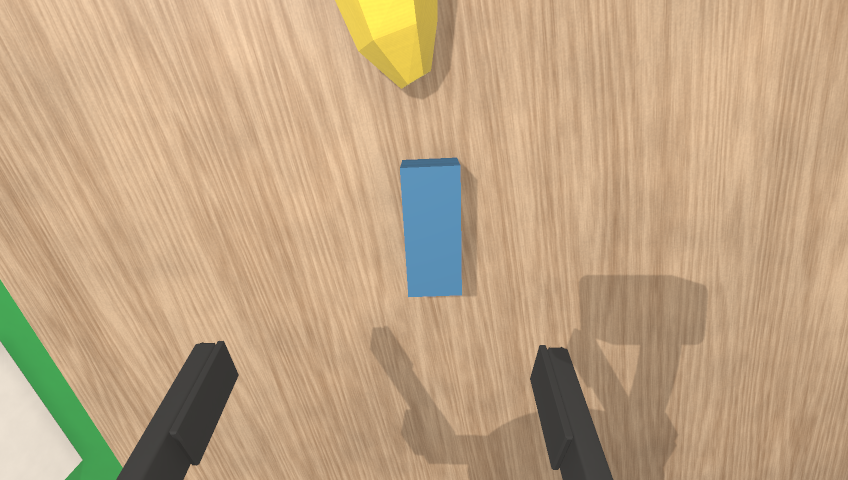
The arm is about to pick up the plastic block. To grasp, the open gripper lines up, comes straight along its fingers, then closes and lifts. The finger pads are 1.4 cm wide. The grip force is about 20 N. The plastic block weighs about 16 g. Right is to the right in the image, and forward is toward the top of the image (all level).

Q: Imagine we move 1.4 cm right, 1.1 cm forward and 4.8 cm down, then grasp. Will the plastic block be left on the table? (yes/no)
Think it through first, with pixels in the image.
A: Open fingertips: [325, 249] and [541, 252]
Their height above the table: 2.1 cm
Way in: clear.
Between the pads: nothing. They close 0.3 cm short of it.
Answer: yes

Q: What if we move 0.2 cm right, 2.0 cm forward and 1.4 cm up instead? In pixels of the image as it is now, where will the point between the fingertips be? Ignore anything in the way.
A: [382, 323]

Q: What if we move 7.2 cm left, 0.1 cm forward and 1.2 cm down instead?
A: [138, 329]

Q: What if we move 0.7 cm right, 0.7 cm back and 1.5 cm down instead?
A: [410, 346]

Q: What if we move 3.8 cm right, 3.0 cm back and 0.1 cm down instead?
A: [516, 442]
